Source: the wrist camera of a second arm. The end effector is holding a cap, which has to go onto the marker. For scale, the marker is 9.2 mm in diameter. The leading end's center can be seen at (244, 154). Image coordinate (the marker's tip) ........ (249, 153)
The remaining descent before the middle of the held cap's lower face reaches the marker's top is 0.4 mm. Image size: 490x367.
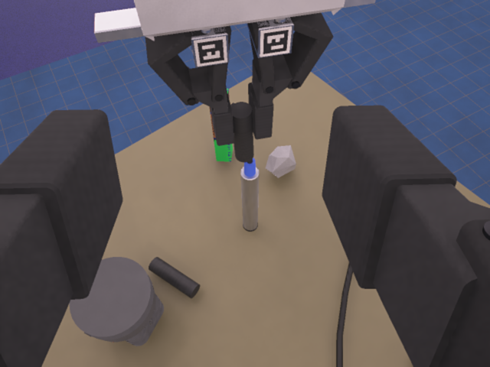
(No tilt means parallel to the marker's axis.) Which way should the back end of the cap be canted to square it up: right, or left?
It should be canted right.
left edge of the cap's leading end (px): (235, 155)
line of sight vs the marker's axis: 37°
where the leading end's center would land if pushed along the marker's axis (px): (244, 155)
